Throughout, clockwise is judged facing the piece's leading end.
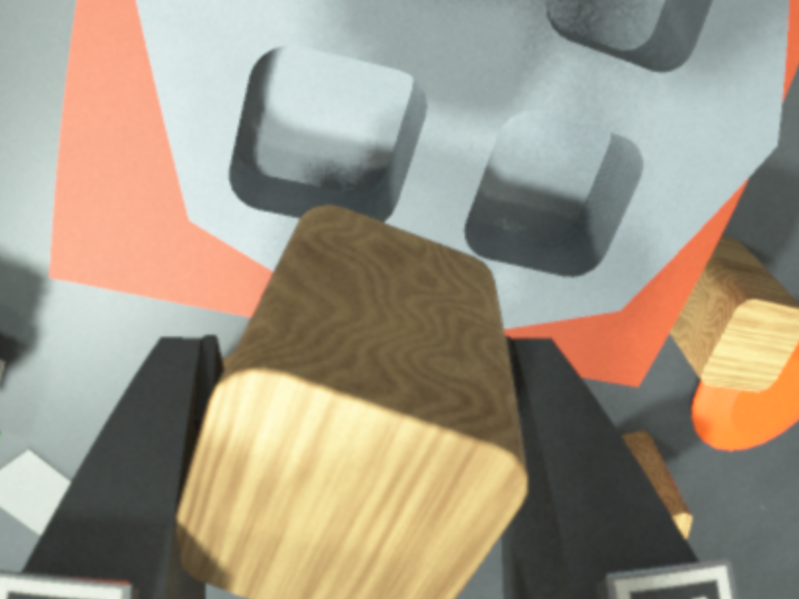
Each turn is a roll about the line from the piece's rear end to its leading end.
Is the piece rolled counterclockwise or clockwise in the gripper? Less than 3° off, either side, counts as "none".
Counterclockwise
